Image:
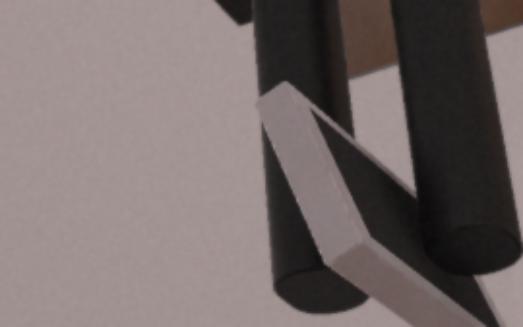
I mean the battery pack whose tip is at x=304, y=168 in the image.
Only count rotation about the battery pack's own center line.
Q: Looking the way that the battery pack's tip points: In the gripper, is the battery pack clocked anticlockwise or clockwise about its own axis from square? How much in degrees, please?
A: Clockwise, 18.0°

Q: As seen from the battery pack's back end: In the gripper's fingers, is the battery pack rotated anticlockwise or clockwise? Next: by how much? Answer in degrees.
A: Clockwise, 18.0°
